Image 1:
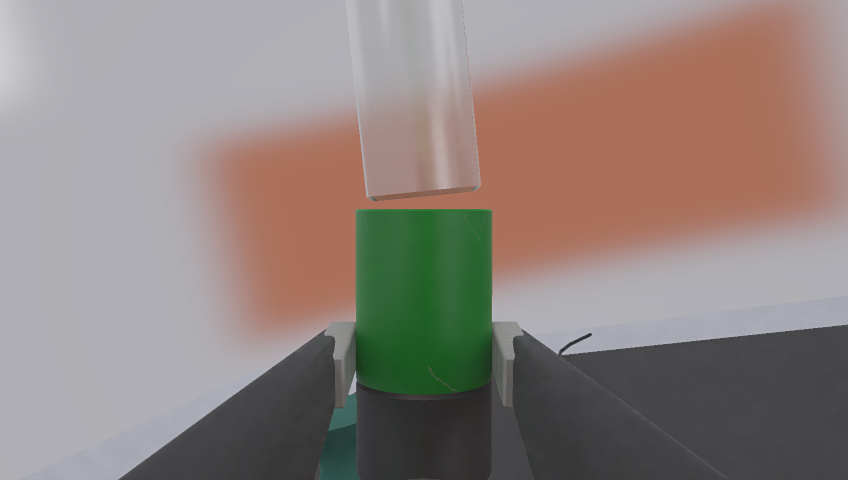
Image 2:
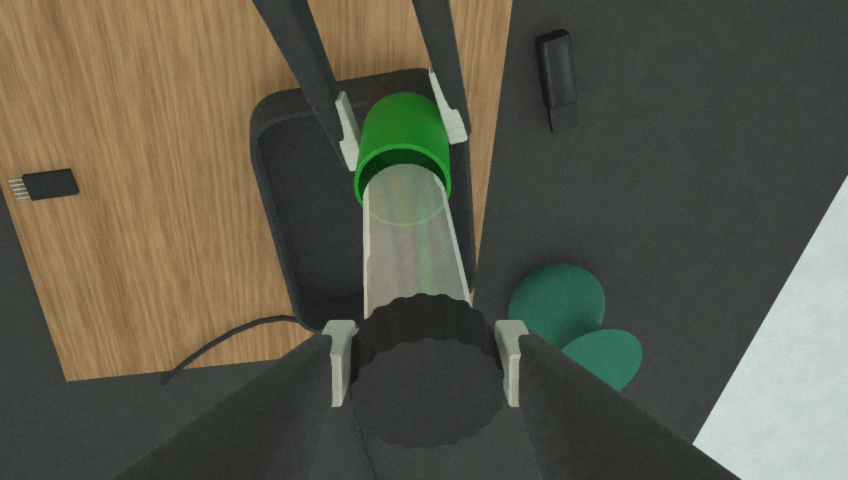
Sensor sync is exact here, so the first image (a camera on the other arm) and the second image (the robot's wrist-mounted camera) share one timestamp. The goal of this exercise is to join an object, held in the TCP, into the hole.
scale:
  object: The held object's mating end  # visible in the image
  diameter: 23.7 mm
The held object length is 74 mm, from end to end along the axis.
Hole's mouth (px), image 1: (423, 209)
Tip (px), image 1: (424, 195)
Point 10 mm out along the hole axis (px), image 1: (423, 159)
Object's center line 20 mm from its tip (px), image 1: (414, 98)
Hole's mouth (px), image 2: (402, 187)
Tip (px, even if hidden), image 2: (404, 199)
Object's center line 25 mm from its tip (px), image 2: (410, 249)
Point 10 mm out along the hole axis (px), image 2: (401, 207)
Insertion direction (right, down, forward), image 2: [0.00, -0.60, 0.80]
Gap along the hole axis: 2.7 mm
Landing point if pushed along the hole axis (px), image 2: (404, 194)
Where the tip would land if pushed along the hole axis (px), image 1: (424, 209)

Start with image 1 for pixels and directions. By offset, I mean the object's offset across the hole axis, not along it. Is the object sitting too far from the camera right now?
Yes

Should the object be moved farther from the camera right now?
No

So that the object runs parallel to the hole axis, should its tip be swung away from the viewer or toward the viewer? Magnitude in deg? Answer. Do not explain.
Toward, 1.7°

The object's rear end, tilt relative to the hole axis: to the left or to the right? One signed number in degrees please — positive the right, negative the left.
-5.8

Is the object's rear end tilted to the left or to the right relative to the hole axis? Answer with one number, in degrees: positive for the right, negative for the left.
-5.8

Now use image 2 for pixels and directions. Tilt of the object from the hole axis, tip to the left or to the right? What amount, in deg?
Left, 4.8°

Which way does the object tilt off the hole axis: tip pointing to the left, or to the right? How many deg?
Left, 4.8°
